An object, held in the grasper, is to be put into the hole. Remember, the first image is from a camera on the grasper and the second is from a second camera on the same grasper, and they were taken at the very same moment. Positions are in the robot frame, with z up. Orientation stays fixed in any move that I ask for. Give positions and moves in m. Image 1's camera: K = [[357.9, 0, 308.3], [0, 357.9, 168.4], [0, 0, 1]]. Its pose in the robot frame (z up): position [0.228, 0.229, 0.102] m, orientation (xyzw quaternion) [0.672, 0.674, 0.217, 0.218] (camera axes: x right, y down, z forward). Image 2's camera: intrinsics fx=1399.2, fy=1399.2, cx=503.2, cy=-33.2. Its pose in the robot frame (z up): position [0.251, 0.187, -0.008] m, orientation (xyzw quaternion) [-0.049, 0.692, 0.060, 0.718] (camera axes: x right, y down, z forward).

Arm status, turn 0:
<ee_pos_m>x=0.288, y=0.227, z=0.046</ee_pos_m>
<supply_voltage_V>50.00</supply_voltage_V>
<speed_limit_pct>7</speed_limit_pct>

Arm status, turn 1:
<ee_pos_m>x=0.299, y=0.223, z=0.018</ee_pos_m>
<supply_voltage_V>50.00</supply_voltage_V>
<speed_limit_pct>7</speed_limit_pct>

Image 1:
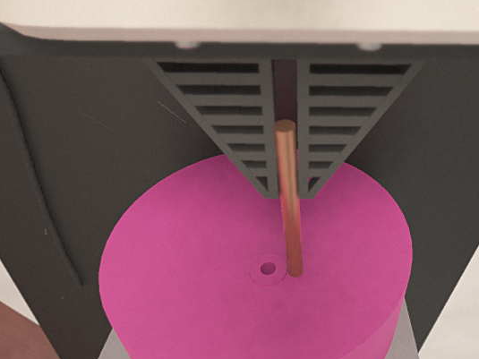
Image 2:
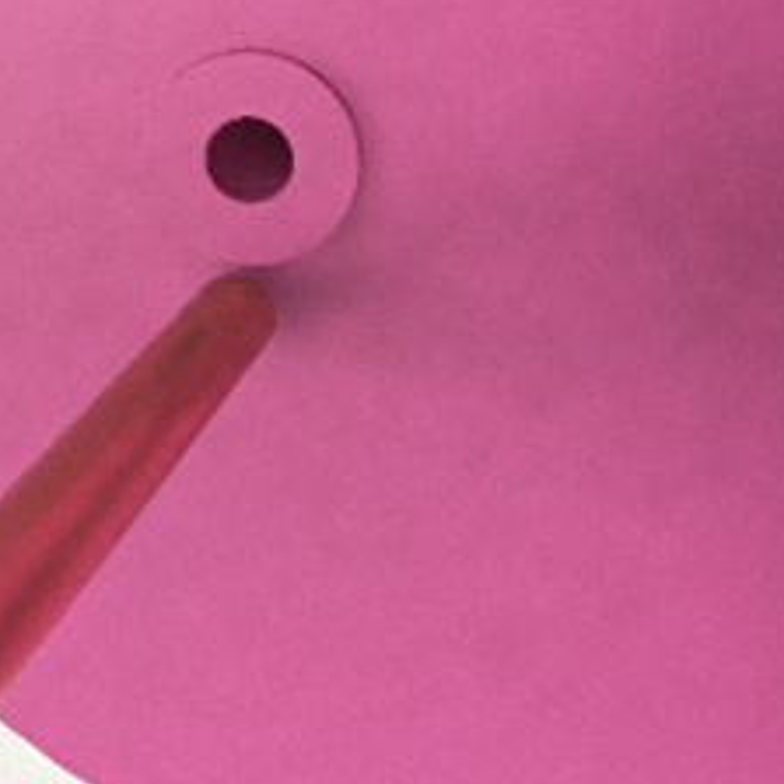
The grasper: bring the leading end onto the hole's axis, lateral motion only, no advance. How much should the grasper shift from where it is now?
x=0.000, y=-0.011, z=-0.001
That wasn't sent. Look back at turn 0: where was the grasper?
x=0.288, y=0.227, z=0.046
